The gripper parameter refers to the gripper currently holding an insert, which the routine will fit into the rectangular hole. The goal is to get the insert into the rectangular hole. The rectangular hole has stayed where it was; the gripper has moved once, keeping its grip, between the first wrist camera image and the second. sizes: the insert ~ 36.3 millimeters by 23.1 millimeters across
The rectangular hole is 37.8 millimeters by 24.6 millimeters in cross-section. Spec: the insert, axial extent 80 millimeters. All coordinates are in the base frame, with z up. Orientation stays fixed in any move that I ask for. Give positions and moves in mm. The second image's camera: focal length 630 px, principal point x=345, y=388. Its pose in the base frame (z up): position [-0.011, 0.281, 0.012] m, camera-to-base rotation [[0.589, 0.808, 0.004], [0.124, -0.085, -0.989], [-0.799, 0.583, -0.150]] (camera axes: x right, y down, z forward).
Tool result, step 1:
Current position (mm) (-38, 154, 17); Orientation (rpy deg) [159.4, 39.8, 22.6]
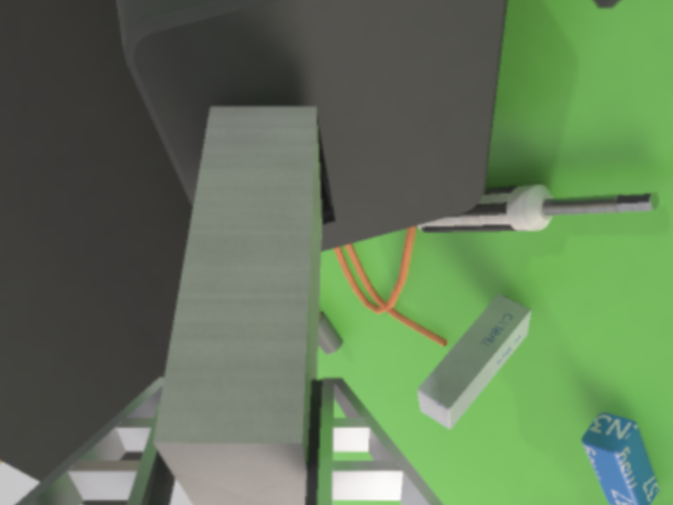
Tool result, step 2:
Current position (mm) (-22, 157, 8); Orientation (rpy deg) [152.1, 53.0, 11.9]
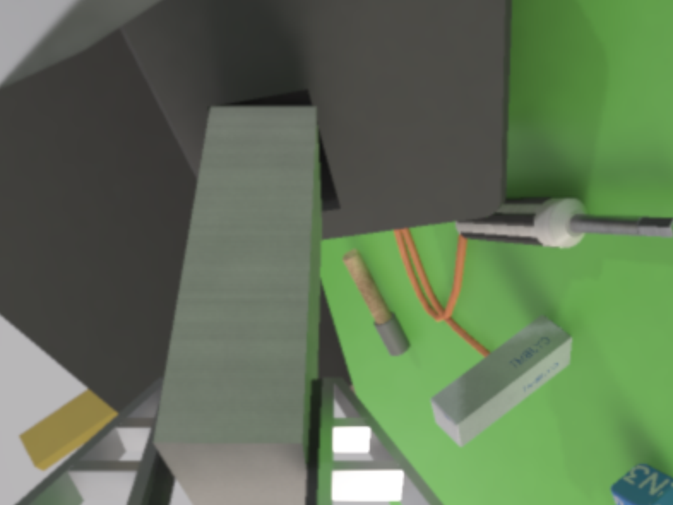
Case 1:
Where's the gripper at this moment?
(-22, 157, 8)

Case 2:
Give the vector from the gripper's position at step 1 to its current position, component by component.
(16, 3, -9)

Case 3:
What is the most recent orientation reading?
[152.1, 53.0, 11.9]
